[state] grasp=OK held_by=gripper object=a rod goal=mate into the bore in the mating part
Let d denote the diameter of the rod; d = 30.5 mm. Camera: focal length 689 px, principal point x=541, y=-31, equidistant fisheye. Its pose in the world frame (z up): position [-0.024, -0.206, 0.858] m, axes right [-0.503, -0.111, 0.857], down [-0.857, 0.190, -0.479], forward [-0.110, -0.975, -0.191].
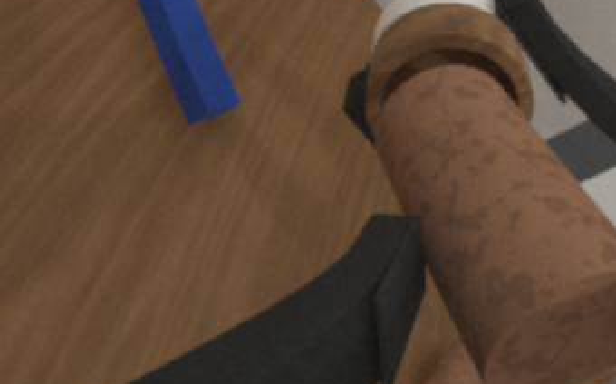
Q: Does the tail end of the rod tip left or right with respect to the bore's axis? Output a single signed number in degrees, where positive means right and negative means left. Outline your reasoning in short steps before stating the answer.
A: Leading end at x=443, y=128
50 mm back along its center line: x=542, y=287
If it were straight, that would be at x=455, y=304
The difference has a component of 88.4 px right
At about 6.36 px/mm, that's 88.4 / 6.36 = 13.9 mm
Its tail end leans asin(13.9 / 50) = 16° that way, so its leading end points left
Answer: 16
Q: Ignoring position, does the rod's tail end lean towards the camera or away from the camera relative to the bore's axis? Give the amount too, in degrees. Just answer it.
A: 0 degrees
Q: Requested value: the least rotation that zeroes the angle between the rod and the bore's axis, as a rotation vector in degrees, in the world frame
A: [-13, -3, -9]
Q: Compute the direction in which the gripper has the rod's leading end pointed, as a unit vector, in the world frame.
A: [0.40, -0.84, -0.36]
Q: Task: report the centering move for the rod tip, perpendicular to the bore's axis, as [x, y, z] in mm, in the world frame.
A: [-2.0, -0.7, 0.6]
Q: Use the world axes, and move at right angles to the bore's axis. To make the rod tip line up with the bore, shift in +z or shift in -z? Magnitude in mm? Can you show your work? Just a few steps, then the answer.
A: Move right ≈ 1.6 mm, along [-0.48, -0.26, 0.84]
Move away from the camera ≈ 1.4 mm, along [-0.83, -0.17, -0.53]
z: 1.6 × 0.84 + 1.4 × -0.53 = 0.6 mm
Answer: 0.6 mm +z
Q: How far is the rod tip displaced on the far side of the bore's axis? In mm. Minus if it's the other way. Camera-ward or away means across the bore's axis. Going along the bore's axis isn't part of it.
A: -1.4
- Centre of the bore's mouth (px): x=450, y=109
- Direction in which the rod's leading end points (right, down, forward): [-0.42, -0.33, 0.84]
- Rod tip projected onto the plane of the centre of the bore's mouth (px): x=442, y=104
